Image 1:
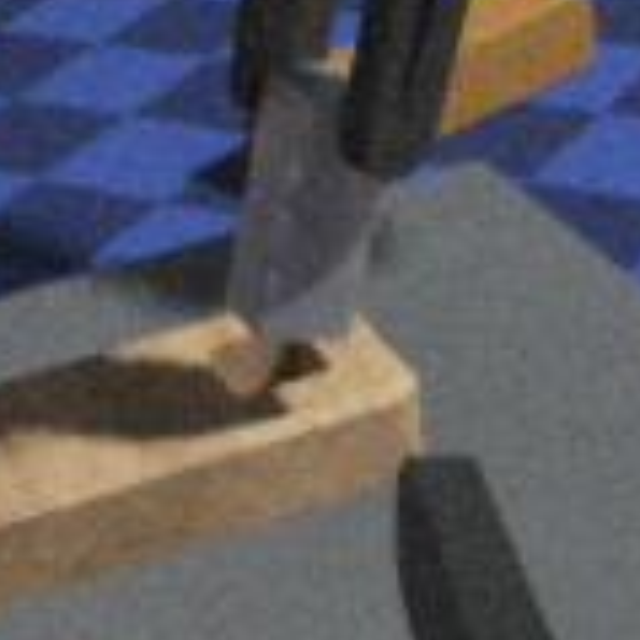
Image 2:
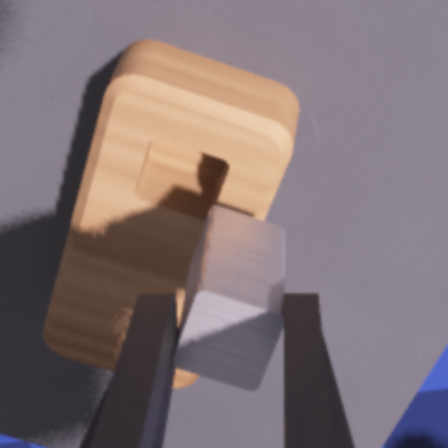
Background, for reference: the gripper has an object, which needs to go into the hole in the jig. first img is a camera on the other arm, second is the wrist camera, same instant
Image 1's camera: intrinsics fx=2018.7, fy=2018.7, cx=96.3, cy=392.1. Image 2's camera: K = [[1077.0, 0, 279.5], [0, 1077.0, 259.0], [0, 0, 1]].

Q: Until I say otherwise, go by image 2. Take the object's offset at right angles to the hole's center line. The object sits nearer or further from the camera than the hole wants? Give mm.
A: Further, 1 mm.
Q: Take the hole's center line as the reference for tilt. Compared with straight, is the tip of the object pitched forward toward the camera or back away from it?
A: The tip is pitched back away from the camera.
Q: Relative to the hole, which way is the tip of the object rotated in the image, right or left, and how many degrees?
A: Left, 2 degrees
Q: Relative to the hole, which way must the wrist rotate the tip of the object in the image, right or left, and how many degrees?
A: Right, 2 degrees
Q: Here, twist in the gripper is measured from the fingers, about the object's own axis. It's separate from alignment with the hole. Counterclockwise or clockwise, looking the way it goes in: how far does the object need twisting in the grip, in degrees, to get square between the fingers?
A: counterclockwise, 20 degrees
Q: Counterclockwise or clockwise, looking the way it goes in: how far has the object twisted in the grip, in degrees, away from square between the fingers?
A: clockwise, 20 degrees
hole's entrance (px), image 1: [266, 360]
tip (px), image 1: [286, 319]
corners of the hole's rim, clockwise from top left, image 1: [199, 352], [294, 323], [335, 368], [236, 399]
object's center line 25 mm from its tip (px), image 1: [329, 108]
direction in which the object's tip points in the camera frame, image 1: [-0.14, 0.89, 0.44]
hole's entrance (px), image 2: [181, 180]
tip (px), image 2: [236, 250]
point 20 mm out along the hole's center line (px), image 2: [156, 266]
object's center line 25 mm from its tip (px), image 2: [229, 330]
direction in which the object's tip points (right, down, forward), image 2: [0.00, -0.41, 0.91]
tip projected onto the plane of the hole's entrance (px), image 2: [246, 204]
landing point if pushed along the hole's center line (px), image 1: [296, 402]
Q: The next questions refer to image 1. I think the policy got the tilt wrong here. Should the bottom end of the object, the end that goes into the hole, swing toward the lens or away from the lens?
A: away
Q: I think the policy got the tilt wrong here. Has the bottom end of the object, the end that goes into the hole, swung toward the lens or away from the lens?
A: toward
